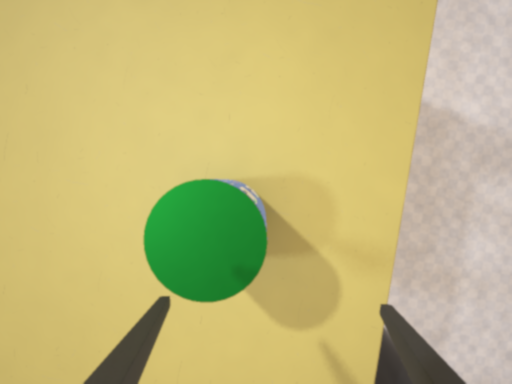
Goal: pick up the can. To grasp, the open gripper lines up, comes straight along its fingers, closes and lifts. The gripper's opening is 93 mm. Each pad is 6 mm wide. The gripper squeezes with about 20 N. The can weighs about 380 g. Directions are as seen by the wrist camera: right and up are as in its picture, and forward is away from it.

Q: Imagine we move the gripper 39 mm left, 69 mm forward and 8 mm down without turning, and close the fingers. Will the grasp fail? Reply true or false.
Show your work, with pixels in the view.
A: Open fingertips: (142, 276) and (279, 280)
Their height above the table: 87 mm
Way in: clear.
The fingers overlap it by 24 mm from their tips.
They meet a corner or a slope.
That's too steep for friction to hold.
Answer: true
